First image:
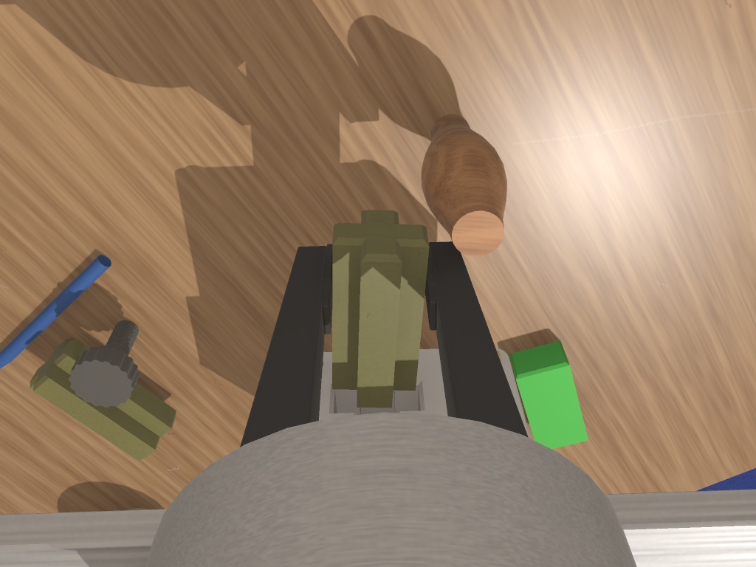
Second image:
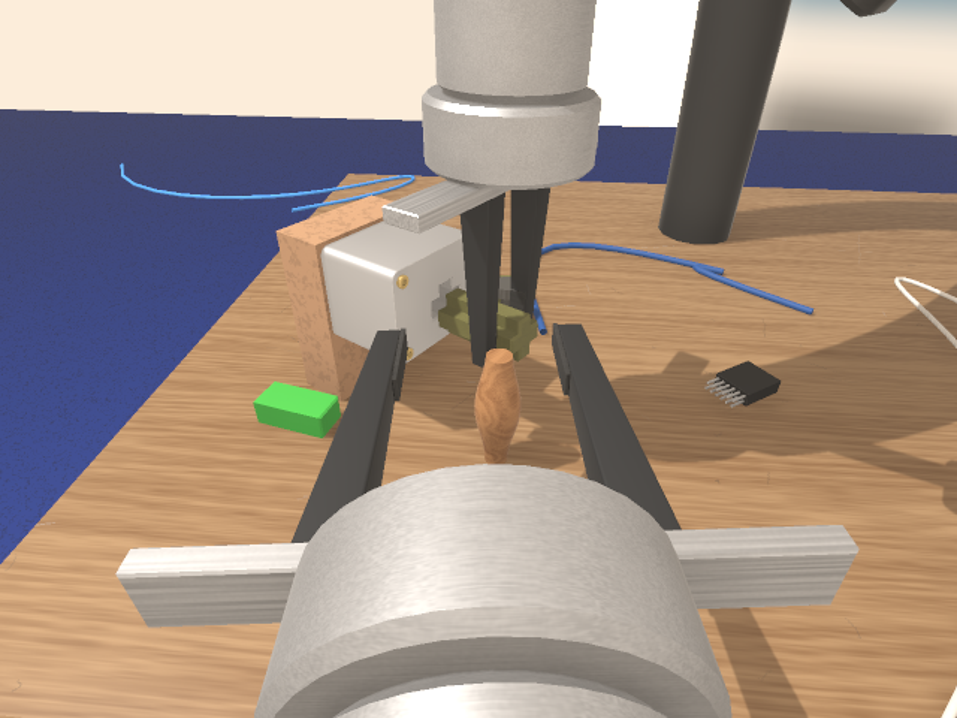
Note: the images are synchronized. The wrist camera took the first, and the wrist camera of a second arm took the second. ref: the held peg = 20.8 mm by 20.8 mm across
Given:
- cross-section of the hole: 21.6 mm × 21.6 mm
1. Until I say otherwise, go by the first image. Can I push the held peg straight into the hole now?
Not yet. Tilt the held peg's back end 3.8° left and 2.1° away from the camera, pivoting on its tip. Shift the held peg 0.6 mm right and 3.6 mm towards the camera. Then guide it straight in.
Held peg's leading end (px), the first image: (373, 381)
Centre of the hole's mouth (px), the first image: (376, 396)
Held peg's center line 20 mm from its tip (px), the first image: (376, 320)
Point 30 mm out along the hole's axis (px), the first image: (372, 298)
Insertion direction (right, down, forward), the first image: [0.03, 0.83, 0.55]
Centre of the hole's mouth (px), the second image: (447, 302)
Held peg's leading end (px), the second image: (451, 309)
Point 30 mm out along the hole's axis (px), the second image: (498, 321)
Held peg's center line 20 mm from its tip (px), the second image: (482, 322)
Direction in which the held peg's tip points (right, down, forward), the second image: [-0.77, -0.34, 0.54]
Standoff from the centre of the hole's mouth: 1.7 mm
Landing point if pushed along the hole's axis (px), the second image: (448, 308)
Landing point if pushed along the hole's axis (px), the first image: (373, 386)
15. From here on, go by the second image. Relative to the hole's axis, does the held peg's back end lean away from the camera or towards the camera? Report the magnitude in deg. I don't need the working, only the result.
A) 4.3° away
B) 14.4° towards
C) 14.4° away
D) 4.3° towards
D
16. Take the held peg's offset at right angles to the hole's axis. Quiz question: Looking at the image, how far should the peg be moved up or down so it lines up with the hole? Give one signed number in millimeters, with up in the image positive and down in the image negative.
+2.5 mm
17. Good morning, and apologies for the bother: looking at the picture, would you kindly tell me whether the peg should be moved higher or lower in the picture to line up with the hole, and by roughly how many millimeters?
Higher, by 2.5 mm
